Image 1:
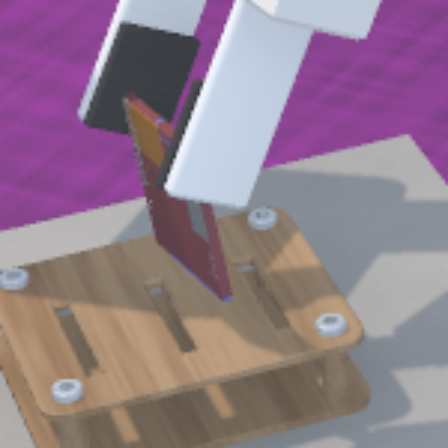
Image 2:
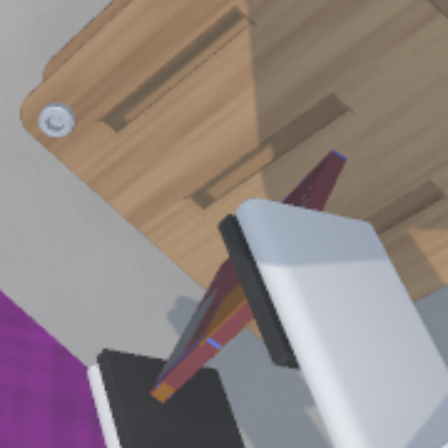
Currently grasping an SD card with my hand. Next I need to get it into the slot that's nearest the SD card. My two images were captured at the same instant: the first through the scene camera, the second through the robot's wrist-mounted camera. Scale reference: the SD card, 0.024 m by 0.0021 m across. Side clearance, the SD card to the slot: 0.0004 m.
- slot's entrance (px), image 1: (171, 314)
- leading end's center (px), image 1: (194, 270)
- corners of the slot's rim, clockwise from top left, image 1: (145, 282), (160, 278), (198, 347), (183, 351)
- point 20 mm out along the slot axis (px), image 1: (159, 216)
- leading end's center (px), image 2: (280, 214)
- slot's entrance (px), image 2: (263, 159)
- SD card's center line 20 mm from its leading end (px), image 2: (240, 291)
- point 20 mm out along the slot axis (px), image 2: (242, 236)
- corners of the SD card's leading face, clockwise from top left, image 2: (332, 148), (347, 157), (234, 272), (221, 263)
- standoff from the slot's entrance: 8.0 mm
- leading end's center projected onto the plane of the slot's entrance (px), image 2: (287, 184)
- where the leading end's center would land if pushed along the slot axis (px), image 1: (199, 308)
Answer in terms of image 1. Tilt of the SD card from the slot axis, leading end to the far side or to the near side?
far side
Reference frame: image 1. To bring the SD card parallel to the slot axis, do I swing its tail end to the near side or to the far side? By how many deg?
4.7° to the far side
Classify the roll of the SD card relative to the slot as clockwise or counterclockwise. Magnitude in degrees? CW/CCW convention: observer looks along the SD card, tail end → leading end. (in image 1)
13.1° counterclockwise
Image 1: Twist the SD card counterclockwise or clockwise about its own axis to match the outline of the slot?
clockwise
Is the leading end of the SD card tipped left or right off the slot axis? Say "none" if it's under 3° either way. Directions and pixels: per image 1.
right
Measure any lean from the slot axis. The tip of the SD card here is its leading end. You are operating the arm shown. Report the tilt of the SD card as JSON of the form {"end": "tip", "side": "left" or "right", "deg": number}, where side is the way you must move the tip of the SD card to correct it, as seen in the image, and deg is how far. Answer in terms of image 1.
{"end": "tip", "side": "left", "deg": 5.3}
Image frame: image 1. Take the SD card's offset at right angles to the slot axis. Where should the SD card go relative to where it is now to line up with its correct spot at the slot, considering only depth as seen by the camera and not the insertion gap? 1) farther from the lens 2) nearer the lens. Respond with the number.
2
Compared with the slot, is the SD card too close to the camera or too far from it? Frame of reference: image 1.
Too far
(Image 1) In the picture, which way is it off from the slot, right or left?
right
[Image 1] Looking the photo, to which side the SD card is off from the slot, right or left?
Right
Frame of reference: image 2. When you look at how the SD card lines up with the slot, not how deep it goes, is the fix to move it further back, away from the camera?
No
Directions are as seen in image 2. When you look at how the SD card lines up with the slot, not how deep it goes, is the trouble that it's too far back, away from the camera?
Yes
